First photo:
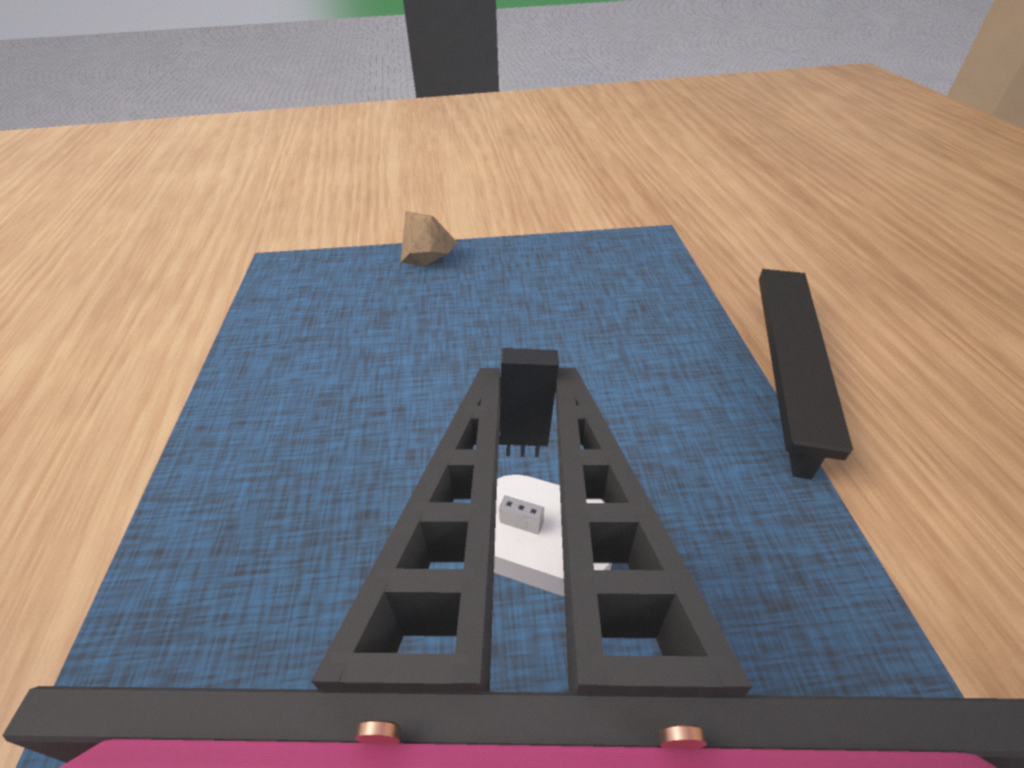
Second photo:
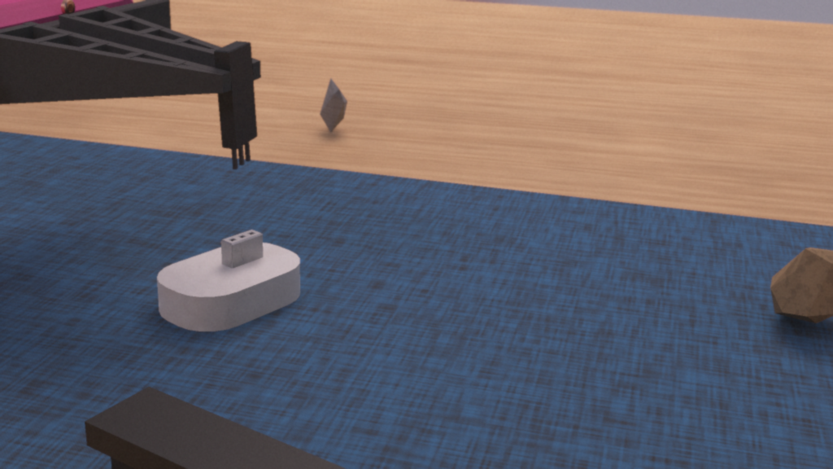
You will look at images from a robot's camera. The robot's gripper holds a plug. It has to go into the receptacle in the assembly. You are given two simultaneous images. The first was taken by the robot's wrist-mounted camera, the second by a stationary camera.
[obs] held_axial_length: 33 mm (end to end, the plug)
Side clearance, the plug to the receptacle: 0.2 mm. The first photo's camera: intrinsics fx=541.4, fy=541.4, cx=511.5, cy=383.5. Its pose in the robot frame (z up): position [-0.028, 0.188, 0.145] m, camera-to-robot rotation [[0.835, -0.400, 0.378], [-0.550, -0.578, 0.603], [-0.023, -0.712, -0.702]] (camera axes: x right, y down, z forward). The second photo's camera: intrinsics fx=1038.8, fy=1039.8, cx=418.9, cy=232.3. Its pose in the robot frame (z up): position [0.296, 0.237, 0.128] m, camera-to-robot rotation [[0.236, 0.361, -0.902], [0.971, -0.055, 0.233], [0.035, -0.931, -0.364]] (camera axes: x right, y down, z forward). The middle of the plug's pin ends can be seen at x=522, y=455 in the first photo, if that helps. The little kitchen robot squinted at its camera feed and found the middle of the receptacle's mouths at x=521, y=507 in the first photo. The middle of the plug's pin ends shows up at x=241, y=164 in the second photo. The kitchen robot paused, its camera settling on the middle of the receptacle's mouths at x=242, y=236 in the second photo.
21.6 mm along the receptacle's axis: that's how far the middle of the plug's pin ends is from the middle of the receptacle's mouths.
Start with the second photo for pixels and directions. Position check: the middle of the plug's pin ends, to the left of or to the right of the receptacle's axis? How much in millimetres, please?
0.5 mm right
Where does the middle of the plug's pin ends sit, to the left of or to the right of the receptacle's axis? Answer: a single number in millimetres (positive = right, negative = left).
0.5
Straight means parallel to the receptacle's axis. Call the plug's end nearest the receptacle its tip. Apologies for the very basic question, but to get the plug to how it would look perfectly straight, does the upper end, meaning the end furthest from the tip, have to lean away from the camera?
Yes
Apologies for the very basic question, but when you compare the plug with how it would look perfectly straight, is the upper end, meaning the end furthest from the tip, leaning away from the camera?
No
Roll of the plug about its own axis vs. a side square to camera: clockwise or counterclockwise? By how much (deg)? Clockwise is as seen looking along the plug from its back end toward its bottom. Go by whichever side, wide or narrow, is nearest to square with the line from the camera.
31° clockwise
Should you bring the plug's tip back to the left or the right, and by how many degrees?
The left, 3°
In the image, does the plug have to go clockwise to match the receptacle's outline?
Yes.
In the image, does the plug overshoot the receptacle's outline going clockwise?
No.
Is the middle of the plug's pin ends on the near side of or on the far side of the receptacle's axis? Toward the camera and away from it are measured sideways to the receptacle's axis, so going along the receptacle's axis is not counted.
Near side
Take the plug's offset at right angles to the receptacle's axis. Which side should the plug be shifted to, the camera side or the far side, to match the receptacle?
The far side, 0.9 mm.
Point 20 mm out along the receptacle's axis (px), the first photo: x=520, y=462
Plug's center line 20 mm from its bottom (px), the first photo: x=526, y=400
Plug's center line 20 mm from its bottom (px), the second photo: x=236, y=94
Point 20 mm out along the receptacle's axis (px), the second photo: x=240, y=169
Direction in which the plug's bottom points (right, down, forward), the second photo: [0.00, 0.91, 0.41]
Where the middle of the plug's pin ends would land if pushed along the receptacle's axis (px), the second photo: x=243, y=237
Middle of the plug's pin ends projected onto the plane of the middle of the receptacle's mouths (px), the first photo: x=523, y=504
